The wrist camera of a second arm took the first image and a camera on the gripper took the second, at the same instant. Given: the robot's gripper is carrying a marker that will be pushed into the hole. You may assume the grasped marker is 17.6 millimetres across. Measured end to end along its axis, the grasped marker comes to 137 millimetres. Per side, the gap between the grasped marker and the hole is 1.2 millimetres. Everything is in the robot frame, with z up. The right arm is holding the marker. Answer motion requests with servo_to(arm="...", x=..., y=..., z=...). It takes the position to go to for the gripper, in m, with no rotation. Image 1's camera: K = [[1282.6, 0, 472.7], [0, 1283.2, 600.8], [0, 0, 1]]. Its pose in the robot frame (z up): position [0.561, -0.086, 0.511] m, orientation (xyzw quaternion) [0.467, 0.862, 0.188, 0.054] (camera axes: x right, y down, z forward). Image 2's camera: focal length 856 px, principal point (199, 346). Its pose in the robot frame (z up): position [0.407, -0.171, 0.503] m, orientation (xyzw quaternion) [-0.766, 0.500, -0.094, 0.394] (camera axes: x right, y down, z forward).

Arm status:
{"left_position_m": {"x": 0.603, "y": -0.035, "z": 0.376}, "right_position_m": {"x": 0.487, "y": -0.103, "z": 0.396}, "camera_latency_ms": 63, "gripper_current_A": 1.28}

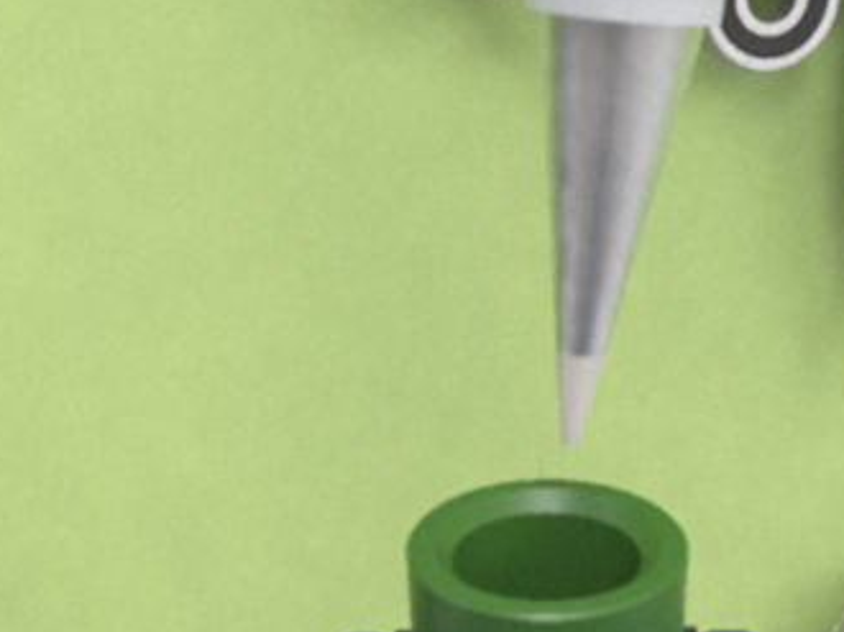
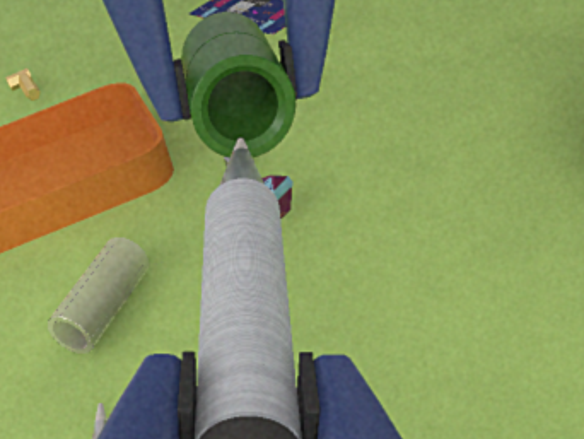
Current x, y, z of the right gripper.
{"x": 0.487, "y": -0.103, "z": 0.396}
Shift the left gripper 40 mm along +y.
servo_to(arm="left", x=0.603, y=0.005, z=0.376)
